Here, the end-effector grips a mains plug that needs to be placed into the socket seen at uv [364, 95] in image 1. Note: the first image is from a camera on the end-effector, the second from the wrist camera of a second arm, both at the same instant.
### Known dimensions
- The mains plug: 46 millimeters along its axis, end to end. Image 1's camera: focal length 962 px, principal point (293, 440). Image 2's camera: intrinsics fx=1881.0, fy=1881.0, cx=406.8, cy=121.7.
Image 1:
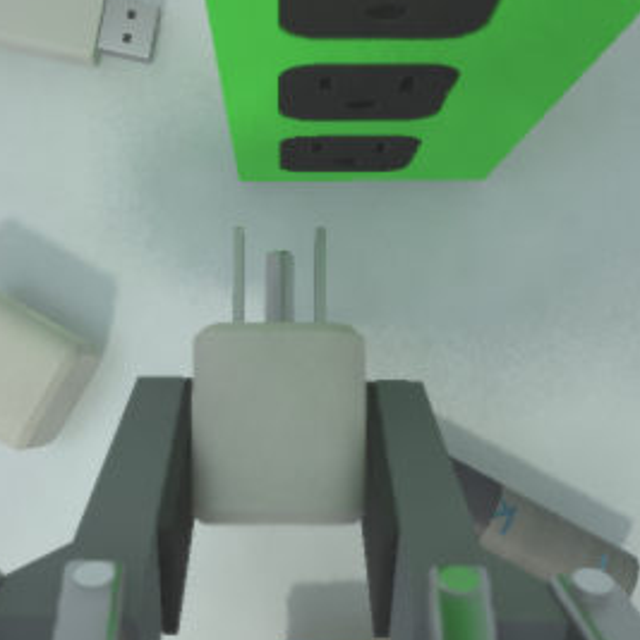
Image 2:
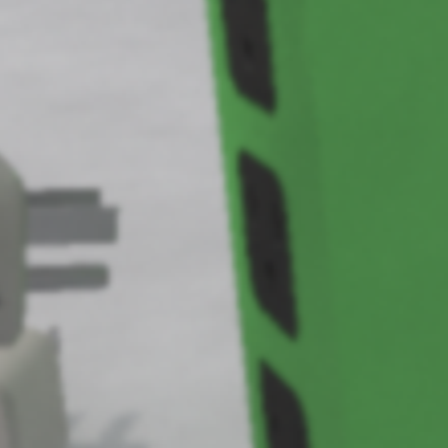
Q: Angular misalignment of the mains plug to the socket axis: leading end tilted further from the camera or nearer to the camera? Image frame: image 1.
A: further
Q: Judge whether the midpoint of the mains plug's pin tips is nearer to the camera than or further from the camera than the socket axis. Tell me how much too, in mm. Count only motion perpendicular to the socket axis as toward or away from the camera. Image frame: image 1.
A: nearer, 1.5 mm
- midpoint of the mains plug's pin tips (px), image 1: (279, 243)
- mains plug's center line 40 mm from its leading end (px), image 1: (279, 487)
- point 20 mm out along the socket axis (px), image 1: (364, 218)
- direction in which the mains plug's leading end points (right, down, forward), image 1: [0.00, -0.99, 0.10]
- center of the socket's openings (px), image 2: (266, 243)
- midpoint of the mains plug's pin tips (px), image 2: (108, 243)
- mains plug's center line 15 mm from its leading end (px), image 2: (21, 246)
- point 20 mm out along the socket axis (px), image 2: (152, 265)
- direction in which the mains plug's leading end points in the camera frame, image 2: [0.93, -0.02, 0.38]
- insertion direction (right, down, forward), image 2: [0.92, -0.17, 0.35]
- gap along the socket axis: 24.0 mm
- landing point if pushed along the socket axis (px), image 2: (241, 217)
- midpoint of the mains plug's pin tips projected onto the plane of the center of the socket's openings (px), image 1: (278, 94)
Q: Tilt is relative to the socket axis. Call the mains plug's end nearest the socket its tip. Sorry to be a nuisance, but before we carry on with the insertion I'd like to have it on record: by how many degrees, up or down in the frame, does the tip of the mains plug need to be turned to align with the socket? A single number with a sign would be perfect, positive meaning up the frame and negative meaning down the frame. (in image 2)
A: +8°
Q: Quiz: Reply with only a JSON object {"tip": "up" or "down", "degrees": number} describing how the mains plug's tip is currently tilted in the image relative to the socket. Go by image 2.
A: {"tip": "down", "degrees": 8}
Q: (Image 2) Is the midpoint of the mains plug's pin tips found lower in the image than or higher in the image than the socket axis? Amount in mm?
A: higher, 5.2 mm
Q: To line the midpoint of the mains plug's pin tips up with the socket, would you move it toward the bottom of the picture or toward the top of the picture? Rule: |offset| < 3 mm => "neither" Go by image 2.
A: down
